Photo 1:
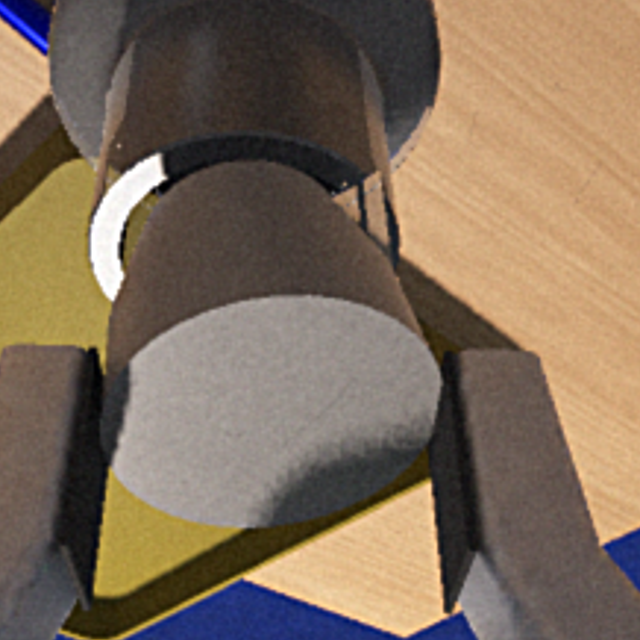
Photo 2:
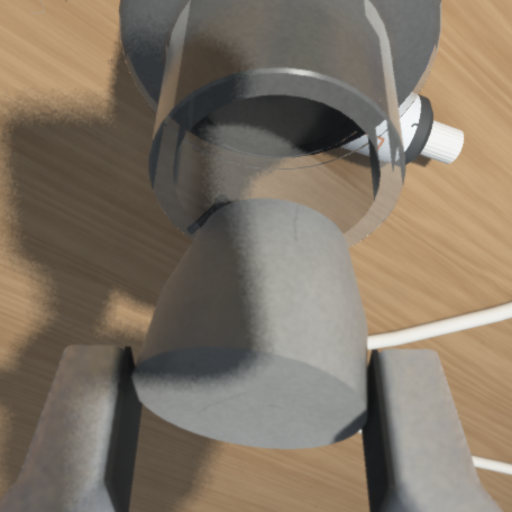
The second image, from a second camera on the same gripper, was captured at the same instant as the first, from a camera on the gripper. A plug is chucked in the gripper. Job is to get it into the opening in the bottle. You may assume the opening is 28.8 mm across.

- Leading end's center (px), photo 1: [242, 245]
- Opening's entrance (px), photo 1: [244, 258]
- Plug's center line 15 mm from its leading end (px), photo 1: [260, 345]
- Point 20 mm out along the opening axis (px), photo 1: [243, 399]
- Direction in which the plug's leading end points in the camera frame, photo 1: [-0.14, -0.68, 0.72]
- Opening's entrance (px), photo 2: [276, 183]
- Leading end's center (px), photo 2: [274, 247]
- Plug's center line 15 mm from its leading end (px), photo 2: [259, 337]
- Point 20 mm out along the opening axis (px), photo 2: [274, 296]
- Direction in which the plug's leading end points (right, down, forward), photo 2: [0.15, -0.86, 0.49]
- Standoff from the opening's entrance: 5.4 mm
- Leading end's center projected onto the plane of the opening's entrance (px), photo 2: [274, 220]
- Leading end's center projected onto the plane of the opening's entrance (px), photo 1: [243, 210]

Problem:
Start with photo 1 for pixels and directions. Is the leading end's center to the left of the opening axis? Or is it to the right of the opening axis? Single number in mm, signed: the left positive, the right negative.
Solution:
0.2

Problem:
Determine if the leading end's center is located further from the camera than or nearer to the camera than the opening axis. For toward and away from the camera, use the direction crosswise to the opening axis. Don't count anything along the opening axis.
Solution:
Nearer

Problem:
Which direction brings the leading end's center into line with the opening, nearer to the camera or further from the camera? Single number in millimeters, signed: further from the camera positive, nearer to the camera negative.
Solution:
7.3

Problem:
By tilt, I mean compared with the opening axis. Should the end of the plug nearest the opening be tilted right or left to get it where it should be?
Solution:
right

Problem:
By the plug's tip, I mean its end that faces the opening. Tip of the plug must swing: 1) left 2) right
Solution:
2

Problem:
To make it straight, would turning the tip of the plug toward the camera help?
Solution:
Yes
